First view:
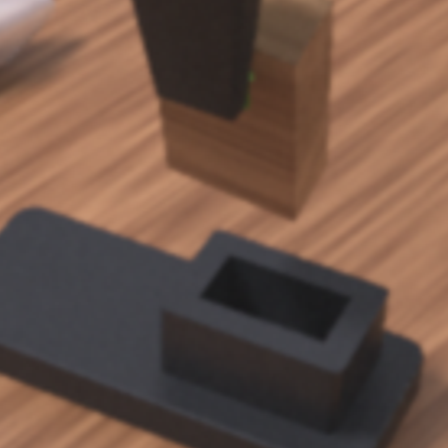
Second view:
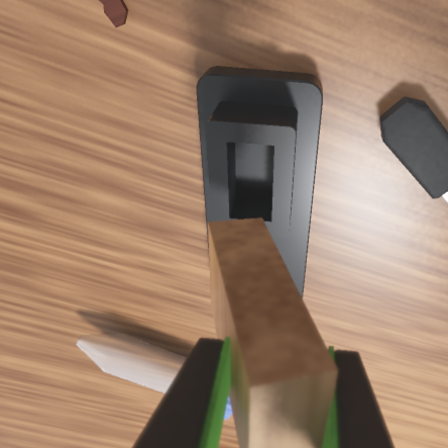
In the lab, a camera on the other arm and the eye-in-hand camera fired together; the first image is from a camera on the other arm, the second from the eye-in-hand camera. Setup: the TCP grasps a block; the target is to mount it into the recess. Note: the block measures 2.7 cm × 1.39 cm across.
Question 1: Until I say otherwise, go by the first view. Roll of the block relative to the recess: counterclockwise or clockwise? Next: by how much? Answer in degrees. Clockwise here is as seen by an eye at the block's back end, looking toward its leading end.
1 degree clockwise
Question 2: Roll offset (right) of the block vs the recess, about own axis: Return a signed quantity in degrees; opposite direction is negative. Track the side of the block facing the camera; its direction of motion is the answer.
-1
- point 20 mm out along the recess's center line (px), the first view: [280, 223]
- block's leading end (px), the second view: [235, 264]
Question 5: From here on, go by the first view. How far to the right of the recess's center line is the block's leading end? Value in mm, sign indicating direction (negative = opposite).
-6.9
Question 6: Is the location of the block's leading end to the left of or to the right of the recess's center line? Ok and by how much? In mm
6.9 mm left
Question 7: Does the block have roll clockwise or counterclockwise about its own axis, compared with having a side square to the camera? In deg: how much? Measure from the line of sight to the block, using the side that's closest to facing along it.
29 degrees clockwise
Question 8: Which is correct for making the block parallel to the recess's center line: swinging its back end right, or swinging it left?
right
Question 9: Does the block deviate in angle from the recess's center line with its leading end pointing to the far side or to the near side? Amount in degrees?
20 degrees to the far side
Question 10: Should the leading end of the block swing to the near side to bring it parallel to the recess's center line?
yes
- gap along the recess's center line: 31.2 mm
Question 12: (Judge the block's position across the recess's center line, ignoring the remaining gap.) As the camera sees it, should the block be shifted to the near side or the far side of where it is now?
the near side
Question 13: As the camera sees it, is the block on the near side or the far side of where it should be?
the far side
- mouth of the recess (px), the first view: [275, 297]
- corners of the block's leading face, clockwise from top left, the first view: [201, 111], [327, 165], [295, 223], [167, 168]
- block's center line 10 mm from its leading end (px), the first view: [245, 138]
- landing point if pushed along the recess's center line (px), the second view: [250, 204]
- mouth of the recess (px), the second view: [250, 184]
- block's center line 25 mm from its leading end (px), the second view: [255, 326]
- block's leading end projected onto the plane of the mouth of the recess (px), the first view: [241, 285]
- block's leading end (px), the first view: [247, 166]
